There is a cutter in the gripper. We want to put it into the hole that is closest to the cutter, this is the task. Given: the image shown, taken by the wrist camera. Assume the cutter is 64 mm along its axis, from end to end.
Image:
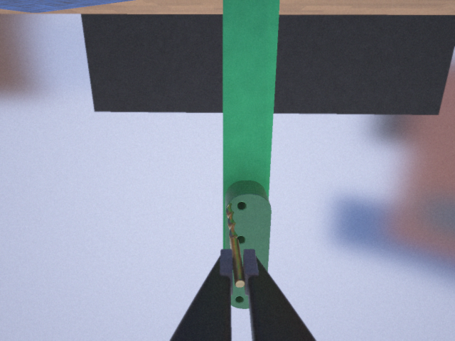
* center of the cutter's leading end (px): [229, 206]
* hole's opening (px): [241, 206]
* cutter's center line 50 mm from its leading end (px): [237, 260]
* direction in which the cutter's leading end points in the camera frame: [-0.06, -0.39, 0.92]
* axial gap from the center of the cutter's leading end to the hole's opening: 1 mm
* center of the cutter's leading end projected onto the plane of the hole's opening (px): [229, 205]
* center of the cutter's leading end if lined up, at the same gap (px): [241, 206]
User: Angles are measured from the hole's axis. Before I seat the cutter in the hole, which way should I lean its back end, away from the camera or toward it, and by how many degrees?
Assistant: Toward the camera, by 3.6 degrees.
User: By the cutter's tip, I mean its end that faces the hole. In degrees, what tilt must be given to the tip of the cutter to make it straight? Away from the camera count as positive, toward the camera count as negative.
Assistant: +3.6°
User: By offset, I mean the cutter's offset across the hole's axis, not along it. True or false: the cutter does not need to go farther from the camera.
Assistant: False
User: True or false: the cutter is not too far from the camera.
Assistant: True
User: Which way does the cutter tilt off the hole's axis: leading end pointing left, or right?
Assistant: left
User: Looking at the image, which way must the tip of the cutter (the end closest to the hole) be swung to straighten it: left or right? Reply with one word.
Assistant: right
